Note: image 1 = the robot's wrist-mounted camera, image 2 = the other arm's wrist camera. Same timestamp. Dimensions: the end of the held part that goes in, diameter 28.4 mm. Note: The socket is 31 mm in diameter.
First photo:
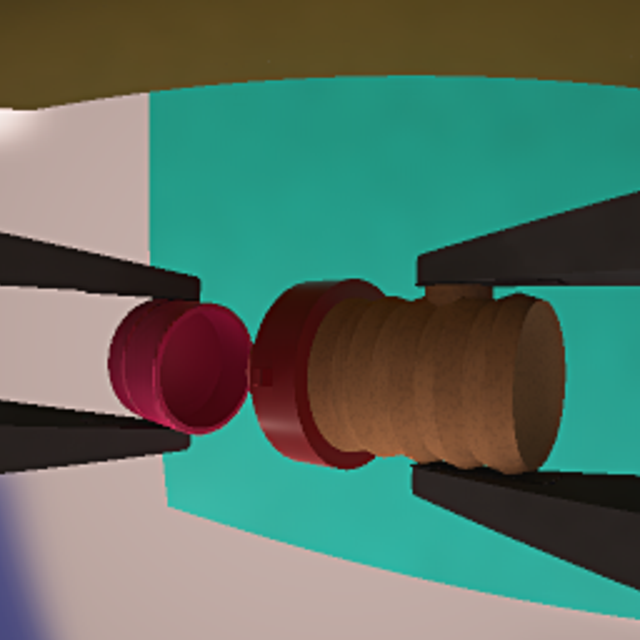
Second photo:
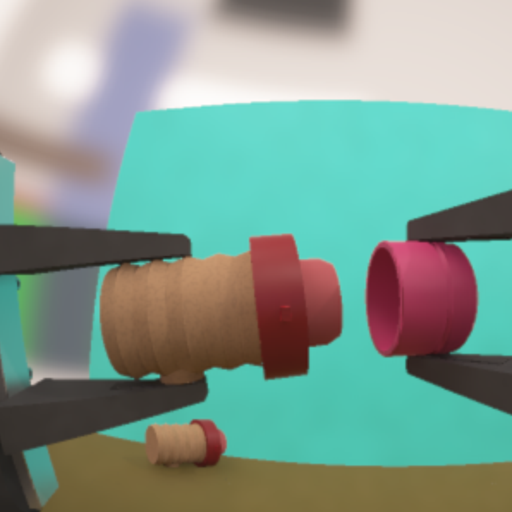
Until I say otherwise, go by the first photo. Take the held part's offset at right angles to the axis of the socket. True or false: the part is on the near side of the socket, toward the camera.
False

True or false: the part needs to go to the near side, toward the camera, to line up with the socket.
True

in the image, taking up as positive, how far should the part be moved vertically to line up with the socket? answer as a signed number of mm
-4 mm

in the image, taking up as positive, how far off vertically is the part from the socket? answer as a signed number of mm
+4 mm

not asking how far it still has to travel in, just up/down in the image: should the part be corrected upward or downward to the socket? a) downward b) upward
a

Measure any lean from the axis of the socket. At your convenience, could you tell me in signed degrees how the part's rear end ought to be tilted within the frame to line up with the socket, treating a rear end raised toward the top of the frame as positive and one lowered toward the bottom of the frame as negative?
-5°

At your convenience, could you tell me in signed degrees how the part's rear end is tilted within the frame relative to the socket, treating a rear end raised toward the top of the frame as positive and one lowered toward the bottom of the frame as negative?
+5°

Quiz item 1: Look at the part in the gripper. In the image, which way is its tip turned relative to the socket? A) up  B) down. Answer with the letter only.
B
